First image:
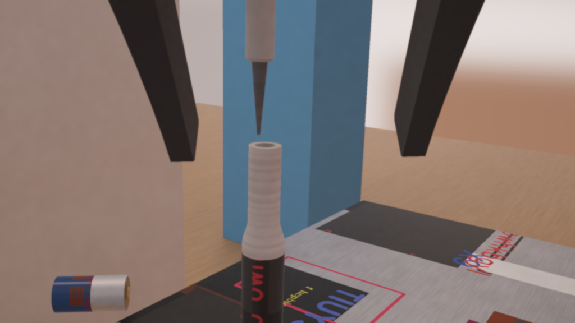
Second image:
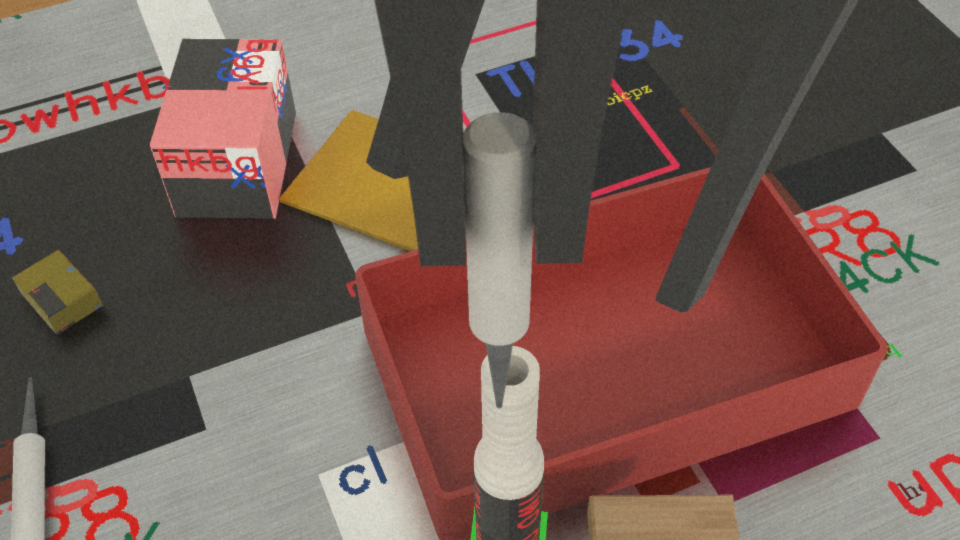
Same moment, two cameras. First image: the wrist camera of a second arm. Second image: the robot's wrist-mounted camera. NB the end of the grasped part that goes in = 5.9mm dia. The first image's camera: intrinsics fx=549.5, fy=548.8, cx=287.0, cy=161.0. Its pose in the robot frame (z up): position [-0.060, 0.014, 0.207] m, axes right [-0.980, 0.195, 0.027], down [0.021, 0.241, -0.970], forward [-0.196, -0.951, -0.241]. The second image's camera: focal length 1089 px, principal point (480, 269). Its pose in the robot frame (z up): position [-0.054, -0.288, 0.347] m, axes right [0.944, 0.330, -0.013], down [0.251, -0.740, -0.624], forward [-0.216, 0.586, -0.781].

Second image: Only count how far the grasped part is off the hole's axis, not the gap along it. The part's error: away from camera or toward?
Toward the camera.
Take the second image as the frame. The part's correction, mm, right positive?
2 mm
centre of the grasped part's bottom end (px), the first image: (258, 134)
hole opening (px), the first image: (265, 145)
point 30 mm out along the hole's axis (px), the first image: (266, 59)
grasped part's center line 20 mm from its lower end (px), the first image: (259, 80)
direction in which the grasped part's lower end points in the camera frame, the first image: [-0.03, 0.97, 0.24]
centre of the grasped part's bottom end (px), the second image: (499, 405)
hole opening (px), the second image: (510, 370)
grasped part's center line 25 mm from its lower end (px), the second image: (499, 330)
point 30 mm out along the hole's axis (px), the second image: (511, 277)
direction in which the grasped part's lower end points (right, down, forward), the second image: [0.01, 0.62, 0.78]
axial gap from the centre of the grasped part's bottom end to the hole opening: 2 mm
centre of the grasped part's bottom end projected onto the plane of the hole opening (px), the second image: (499, 411)
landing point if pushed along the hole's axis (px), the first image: (258, 139)
